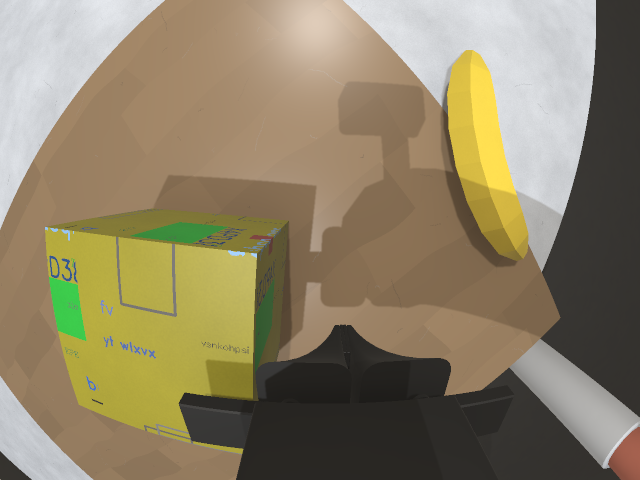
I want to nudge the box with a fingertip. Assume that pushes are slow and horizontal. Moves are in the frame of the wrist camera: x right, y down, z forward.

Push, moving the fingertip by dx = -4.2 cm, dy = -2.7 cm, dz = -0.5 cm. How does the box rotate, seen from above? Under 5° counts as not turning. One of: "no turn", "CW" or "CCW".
CCW

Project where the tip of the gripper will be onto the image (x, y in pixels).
(240, 277)

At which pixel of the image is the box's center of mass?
(184, 308)
